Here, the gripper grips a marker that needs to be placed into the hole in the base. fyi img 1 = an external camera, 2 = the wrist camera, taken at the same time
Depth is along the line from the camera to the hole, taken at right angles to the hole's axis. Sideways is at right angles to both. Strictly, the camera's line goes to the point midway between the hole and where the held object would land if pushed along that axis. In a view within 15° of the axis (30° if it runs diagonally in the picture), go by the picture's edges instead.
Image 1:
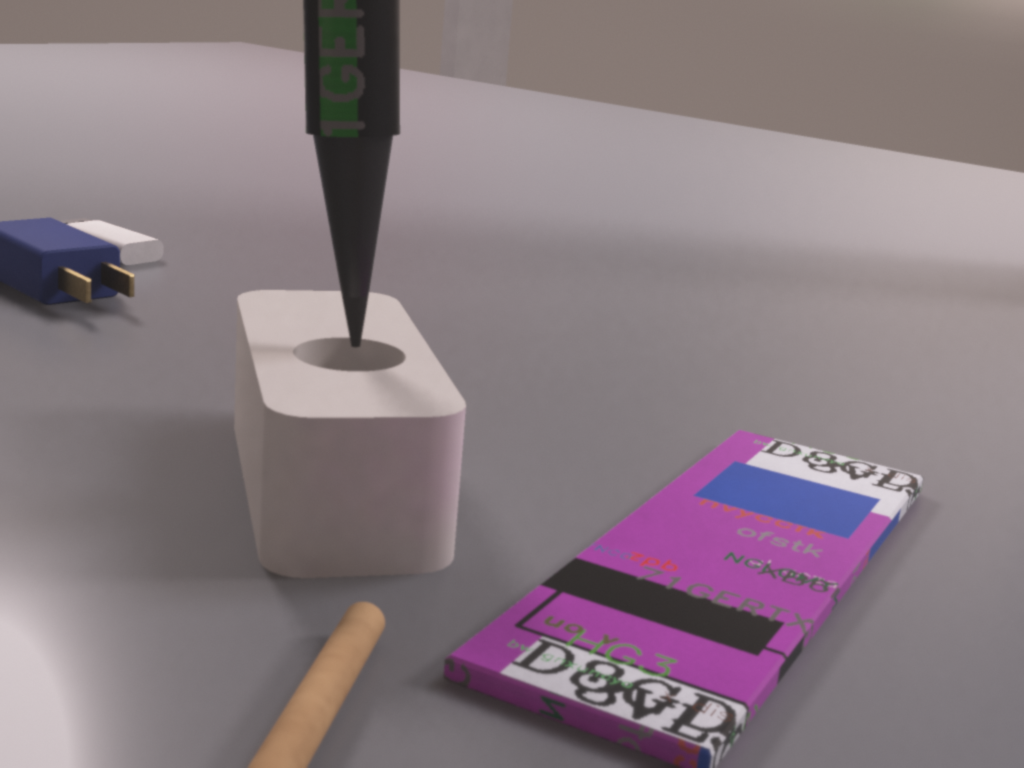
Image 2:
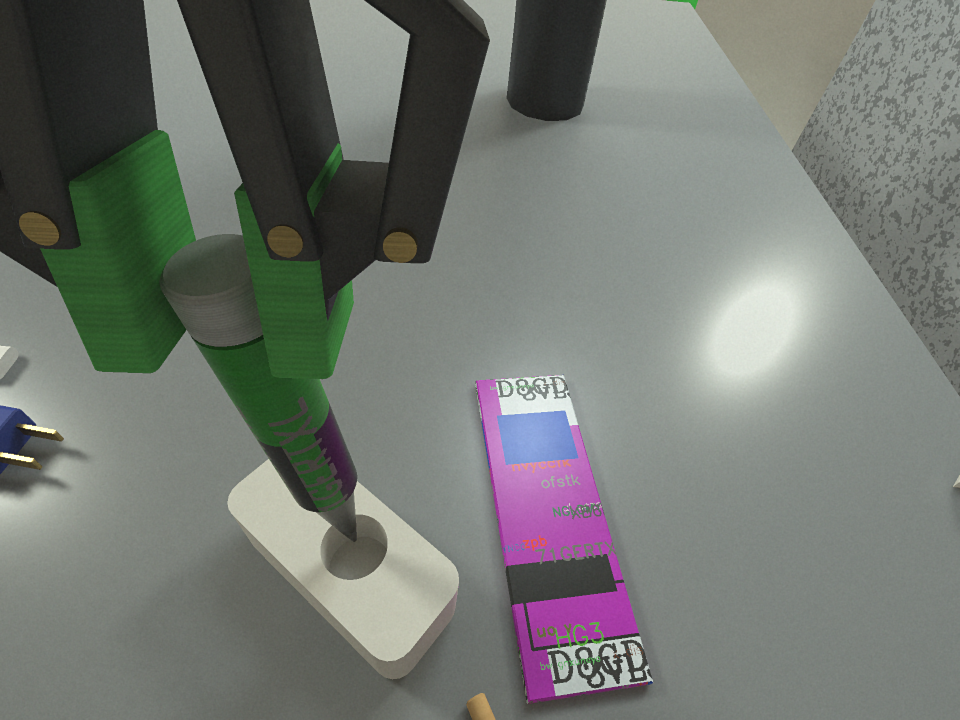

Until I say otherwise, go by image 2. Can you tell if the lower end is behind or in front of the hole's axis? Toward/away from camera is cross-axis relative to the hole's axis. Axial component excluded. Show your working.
Image 2: lower end at [354, 539], hole at [354, 545]
Image 1: lower end at [355, 346], hole at [349, 353]
Let g be the gap along the axis, d the offset away from image 2's camera, and s the offset to the right in image 2
s ≈ 0.5 mm
In image 2 it looks 2.0 mm out along the axis: 0.37 g + 0.93 d = 2.0
In image 1 it looks 1.5 mm out along the axis: 0.95 g + 0.28 d - 0.1 s = 1.5
Solving: g = 1.1 mm, d = 1.7 mm
=> behind
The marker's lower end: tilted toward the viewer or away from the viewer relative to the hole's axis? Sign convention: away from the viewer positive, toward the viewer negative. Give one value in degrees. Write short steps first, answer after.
If it were straight, the marker would be seen about 22° from end-on
It's seen about 25° from end-on
Its top leans 25 - 22 = 3° away from the viewer, so its lower end points toward the viewer
=> -3
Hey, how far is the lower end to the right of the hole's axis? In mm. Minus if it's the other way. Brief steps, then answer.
Lower end at [354, 539], hole at [354, 545]
Gap along the axis ≈ 1.1 mm
Pushed straight in, it lands at [354, 540]
Its miss has a component of 1.8 px to the right
Scale that way ≈ 3.25 px/mm
Offset = 1.8 / 3.25 = 0.6 mm
=> 0.6
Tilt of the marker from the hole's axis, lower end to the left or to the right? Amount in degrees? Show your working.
Lower end at [354, 539]
50 mm back along its center line: [315, 463]
If it were straight, that would be at [333, 465]
The difference has a component of 17.3 px to the left
At about 4.17 px/mm, that's 17.3 / 4.17 = 4.1 mm
Its top leans asin(4.1 / 50) = 5° that way, so its lower end points to the right
=> right, 5 degrees
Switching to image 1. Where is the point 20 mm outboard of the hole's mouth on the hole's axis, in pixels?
[355, 250]
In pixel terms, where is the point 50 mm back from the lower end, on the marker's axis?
[352, 77]
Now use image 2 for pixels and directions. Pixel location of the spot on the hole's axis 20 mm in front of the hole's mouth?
[347, 521]
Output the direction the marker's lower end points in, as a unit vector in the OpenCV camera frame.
[0.01, 0.64, 0.77]
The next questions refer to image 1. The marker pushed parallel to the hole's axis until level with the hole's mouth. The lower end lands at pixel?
[355, 352]
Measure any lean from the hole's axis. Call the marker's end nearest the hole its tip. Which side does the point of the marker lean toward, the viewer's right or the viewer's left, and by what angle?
The viewer's right, 4°
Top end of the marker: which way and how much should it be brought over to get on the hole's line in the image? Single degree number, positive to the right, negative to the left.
4°
